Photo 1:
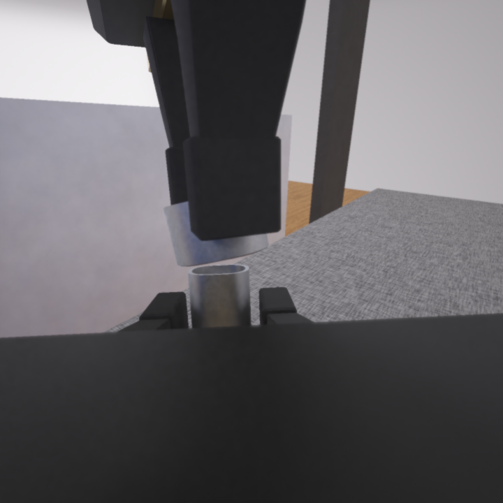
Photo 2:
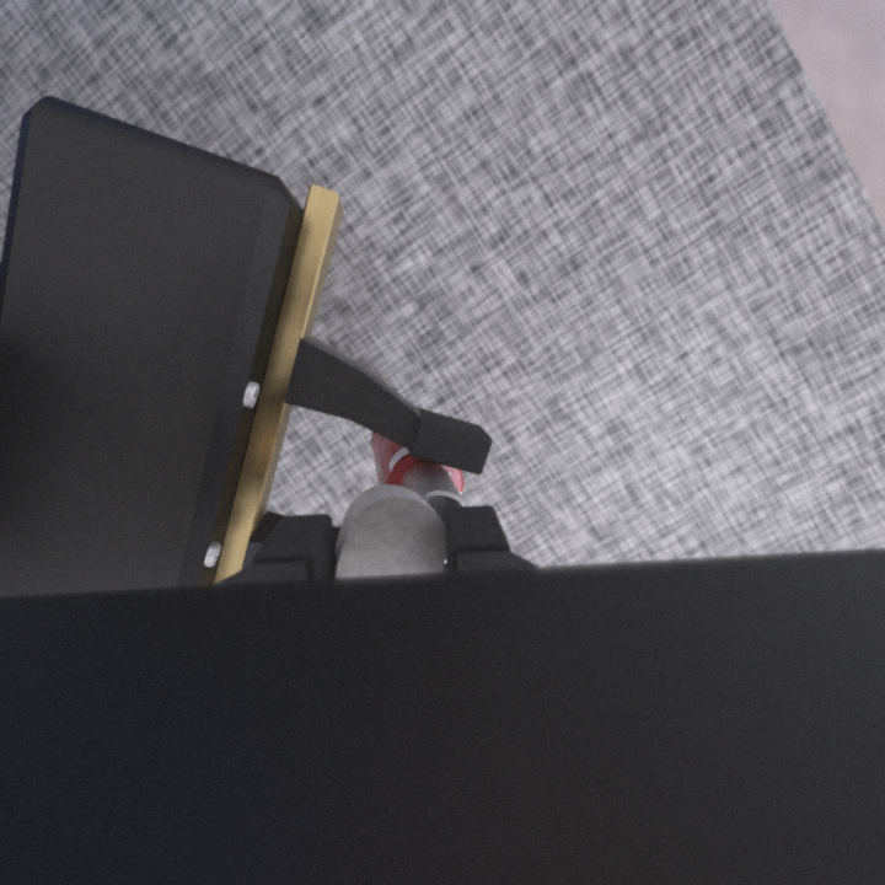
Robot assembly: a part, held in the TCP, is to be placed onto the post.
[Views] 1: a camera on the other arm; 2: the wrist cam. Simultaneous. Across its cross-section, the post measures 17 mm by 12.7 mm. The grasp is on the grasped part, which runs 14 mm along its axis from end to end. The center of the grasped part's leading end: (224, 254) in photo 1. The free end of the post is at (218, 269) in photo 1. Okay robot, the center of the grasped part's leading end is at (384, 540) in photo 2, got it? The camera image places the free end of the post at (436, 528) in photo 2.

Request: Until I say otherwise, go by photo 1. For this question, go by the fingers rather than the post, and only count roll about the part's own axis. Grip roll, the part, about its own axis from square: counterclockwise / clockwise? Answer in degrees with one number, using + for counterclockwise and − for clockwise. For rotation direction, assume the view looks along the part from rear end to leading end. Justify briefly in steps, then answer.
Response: Across its leading end, its midline runs from (179, 263) to (269, 245)
Square in the fingers, that would run from (178, 266) to (265, 243)
So it's rolled about 20° clockwise
=> -20

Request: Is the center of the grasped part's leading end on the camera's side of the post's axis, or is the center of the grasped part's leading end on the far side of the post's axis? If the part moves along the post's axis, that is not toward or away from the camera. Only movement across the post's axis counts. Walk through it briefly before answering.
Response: Photo 1: leading end at (224, 254), post at (218, 269)
Photo 2: leading end at (384, 540), post at (436, 528)
Let g be the gap along the axis, d the offset away from photo 1's camera, and s the offset to the right in photo 1
s ≈ 1.6 mm
In photo 1 it looks 3.5 mm out along the axis: 0.98 g + 0.21 d = 3.5
In photo 2 it looks -10.2 mm across the axis (right is positive): 0.84 d - 0.54 s = -10.2
Solving: g = 6.0 mm, d = -11.1 mm
=> Camera's side

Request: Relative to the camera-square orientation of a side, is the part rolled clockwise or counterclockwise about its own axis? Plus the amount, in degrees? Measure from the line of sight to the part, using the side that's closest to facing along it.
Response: 7° clockwise

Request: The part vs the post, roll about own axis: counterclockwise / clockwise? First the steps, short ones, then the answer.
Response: Across its leading end, its midline runs from (179, 263) to (269, 245)
Matched to the post, that would run from (179, 263) to (268, 245)
So it's rolled about 2° clockwise
=> Clockwise

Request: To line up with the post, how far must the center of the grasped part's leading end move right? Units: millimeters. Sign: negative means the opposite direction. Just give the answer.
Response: -1.6

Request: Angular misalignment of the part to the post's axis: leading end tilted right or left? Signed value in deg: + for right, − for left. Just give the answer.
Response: 9

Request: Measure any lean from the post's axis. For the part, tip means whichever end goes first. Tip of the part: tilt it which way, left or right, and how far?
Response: 9° to the left
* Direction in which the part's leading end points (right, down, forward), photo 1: [0.20, 0.97, 0.16]
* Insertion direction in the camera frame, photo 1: [0.04, 0.99, 0.16]
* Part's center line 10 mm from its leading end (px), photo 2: (390, 554)
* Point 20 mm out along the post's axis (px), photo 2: (453, 574)
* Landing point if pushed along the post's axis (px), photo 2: (383, 528)
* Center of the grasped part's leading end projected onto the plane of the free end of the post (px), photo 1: (225, 278)
